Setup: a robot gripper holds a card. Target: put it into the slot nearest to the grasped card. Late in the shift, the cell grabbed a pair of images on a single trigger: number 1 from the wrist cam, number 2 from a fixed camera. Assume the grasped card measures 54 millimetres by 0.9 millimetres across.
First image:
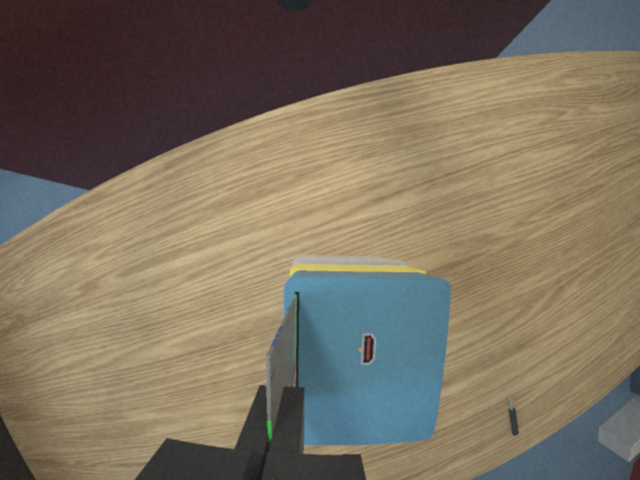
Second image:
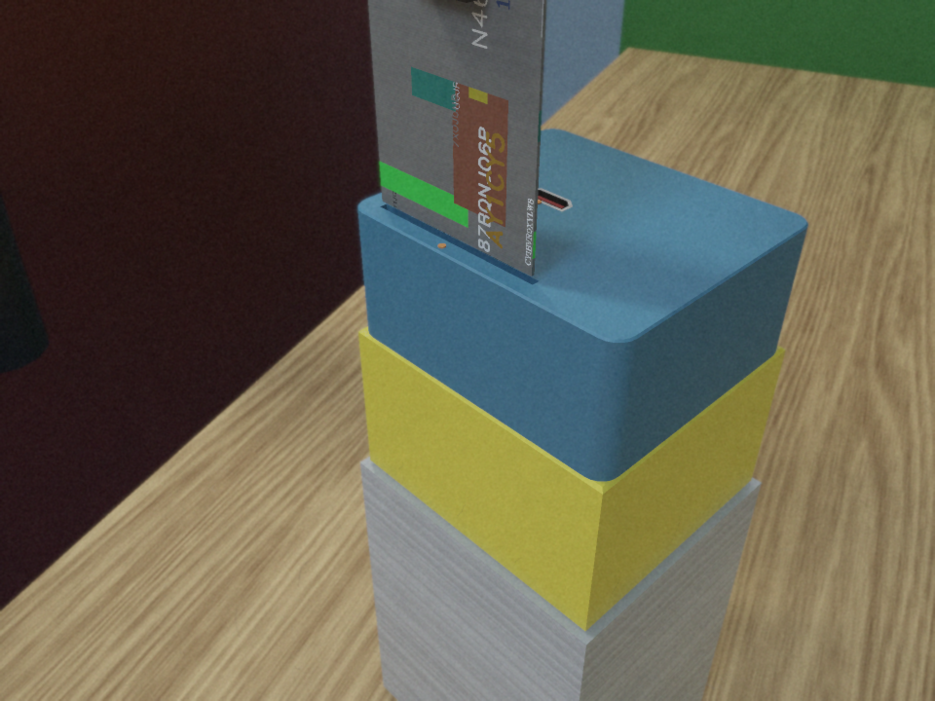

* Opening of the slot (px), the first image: (296, 348)
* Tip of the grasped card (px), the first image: (295, 349)
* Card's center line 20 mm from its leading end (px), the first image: (292, 364)
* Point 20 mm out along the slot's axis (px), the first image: (293, 362)
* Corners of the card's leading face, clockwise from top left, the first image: (295, 296), (296, 296), (295, 396), (294, 396)
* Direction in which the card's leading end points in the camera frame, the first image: [-0.01, 0.01, 1.00]
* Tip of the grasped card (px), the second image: (452, 235)
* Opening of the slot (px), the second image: (453, 241)
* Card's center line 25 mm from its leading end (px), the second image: (450, 139)
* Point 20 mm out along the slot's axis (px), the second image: (452, 165)
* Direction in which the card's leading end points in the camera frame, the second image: [0.01, 0.81, 0.59]
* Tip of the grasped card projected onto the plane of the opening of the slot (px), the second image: (452, 241)
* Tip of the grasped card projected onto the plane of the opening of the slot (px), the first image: (295, 348)
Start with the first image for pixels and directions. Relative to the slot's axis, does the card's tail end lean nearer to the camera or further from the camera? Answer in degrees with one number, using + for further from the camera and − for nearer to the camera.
0
